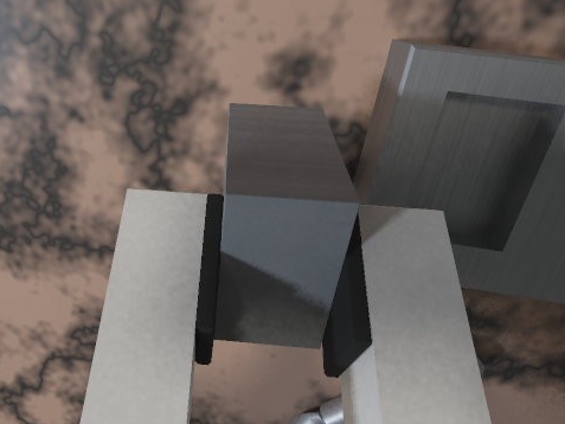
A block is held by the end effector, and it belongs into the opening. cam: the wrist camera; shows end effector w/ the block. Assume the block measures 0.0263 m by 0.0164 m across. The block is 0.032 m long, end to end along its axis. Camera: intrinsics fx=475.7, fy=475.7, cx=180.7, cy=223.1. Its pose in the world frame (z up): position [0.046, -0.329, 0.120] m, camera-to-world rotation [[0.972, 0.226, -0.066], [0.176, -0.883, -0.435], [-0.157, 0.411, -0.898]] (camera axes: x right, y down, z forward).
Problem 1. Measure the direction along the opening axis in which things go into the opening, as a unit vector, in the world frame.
[0.00, 0.00, -1.00]
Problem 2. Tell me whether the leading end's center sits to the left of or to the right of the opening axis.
Left
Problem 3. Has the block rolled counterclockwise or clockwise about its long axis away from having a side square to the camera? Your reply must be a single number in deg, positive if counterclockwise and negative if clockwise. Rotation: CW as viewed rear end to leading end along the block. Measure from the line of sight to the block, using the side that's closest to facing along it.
-12
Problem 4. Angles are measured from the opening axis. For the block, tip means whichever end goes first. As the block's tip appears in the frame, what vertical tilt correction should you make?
Tip tilted down
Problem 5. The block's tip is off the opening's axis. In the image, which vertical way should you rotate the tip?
Down
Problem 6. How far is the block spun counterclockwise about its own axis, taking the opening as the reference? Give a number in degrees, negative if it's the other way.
3
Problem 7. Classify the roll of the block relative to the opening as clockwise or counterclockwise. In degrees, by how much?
3° counterclockwise
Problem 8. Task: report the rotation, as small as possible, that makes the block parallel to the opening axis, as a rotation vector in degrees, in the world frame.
[-9, -5, 0]
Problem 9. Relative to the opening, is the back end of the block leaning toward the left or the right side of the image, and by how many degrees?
Toward the right side, 3 degrees
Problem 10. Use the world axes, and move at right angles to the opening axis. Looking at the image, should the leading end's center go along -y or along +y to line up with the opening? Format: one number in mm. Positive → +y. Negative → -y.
4
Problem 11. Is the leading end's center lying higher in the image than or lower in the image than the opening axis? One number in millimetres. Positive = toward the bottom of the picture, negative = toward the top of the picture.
-3
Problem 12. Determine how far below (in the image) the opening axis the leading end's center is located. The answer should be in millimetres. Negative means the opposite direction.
-3
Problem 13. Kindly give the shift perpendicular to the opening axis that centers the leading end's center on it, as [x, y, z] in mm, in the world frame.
[43.8, 4.4, 0.0]
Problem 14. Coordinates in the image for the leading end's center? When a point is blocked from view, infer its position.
[266, 170]
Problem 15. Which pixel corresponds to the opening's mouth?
[476, 176]
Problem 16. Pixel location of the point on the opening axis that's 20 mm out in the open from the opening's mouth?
[523, 213]
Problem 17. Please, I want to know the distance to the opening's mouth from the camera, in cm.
11.8 cm
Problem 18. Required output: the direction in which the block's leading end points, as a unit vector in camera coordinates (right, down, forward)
[0.10, -0.56, 0.82]
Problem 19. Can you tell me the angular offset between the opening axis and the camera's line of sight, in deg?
29
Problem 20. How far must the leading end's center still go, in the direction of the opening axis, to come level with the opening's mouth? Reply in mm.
14 mm
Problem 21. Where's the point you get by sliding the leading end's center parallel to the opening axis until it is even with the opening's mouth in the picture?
[266, 151]
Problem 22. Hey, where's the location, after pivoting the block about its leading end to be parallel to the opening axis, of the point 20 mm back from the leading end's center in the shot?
[267, 210]
